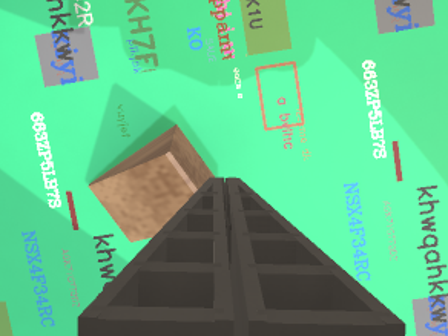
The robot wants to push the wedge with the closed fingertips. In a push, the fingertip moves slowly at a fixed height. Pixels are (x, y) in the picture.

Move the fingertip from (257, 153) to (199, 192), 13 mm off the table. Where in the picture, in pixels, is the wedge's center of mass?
(163, 185)

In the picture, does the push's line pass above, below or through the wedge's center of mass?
Below it

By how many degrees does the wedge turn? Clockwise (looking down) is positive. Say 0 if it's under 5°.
32
